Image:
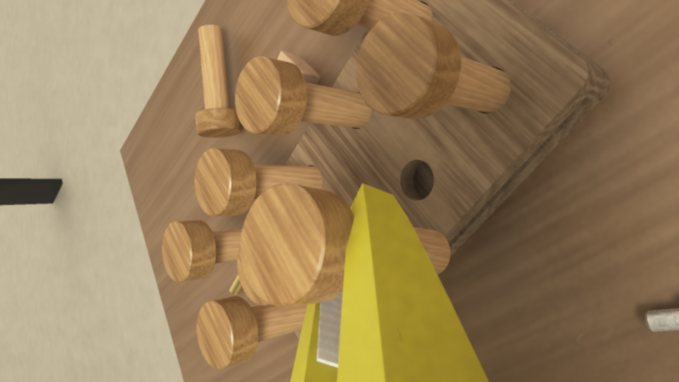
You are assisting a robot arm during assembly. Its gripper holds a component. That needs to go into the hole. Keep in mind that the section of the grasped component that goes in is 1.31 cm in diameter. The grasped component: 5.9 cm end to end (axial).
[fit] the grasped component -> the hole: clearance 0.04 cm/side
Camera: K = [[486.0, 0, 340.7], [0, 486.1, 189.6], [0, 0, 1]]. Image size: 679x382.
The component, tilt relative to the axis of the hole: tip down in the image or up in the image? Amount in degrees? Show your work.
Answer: Tip at (429, 252)
50 mm back along its center line: (308, 245)
If it were straight, that would be at (295, 278)
The difference has a component of 32.8 px up in the image
At about 4.8 px/mm, that's 32.8 / 4.8 = 6.8 mm
Its rear end leans asin(6.8 / 50) = 8° that way, so its tip points down in the image
Answer: down, 8°

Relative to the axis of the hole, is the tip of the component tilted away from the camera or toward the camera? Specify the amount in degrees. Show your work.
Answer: If it were straight, the component would be seen about 35° from end-on
It's seen about 30° from end-on
Its rear end leans 35 - 30 = 5° toward the camera, so its tip points away from the camera
Answer: away, 5°

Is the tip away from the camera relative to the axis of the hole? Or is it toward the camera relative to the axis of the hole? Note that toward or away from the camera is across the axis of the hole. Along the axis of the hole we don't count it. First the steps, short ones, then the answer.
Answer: Tip at (429, 252), hole at (416, 180)
Gap along the axis ≈ 20.3 mm
Pushed straight in, it lands at (465, 245)
Its miss has a component of 42.7 px toward the camera
Scale that way ≈ 2.61 px/mm
Offset = 42.7 / 2.61 = 16.4 mm
Answer: toward

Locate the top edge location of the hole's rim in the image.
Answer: (414, 159)

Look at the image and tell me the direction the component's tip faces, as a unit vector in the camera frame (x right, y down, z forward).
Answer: [0.64, 0.13, 0.76]

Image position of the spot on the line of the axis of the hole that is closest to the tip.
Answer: (378, 180)

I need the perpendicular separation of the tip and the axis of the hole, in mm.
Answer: 28.1 mm
